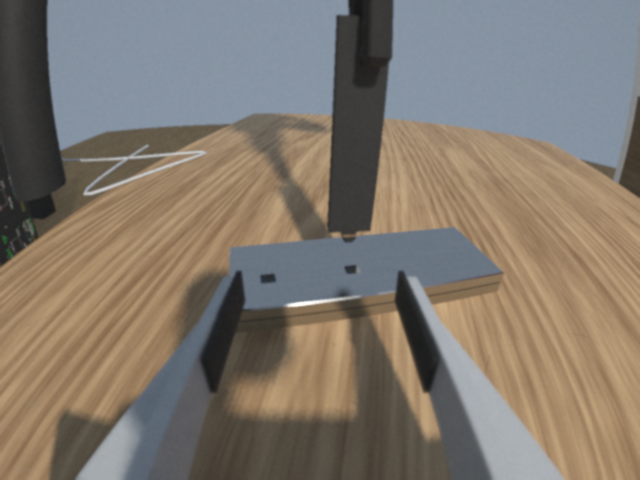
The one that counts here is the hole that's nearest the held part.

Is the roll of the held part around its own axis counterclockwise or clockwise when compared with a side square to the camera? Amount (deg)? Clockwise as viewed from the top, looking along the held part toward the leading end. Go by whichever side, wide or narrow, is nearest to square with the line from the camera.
Can't tell exactly from this view: probably between 12 degrees clockwise and 20 degrees counterclockwise. I'd look again from closer, or from another side.
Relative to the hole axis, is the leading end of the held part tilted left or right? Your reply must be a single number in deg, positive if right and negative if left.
-1
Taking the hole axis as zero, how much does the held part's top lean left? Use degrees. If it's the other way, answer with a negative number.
-1
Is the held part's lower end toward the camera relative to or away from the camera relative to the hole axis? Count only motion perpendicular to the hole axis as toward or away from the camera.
away
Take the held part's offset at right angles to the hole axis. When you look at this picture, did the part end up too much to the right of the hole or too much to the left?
left
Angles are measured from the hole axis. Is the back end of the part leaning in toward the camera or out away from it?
toward
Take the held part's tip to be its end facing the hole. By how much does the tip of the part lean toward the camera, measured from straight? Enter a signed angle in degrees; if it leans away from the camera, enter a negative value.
-6°
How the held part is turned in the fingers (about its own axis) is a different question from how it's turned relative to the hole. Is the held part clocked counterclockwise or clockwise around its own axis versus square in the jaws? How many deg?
Hard to tell from this view: probably between 7 degrees clockwise and 25 degrees counterclockwise. I'd look again from closer, or from another side.
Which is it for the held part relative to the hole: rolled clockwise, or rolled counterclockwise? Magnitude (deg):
Hard to tell from this view: probably between 27 degrees clockwise and 5 degrees counterclockwise. A closer look or another angle would help.
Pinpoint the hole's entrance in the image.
(352, 269)
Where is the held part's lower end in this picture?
(347, 240)
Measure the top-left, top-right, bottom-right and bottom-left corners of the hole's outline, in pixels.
(343, 266), (356, 264), (361, 272), (347, 274)
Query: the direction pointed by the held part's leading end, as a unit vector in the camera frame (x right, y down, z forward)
[-0.03, 0.81, 0.58]
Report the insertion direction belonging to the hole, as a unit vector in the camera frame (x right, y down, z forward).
[-0.02, 0.87, 0.49]
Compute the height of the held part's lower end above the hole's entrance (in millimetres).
11 mm
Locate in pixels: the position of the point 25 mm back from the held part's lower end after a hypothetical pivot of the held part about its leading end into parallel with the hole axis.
(351, 170)
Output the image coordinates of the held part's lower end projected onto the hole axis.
(354, 242)
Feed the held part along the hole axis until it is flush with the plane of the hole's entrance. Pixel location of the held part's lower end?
(345, 267)
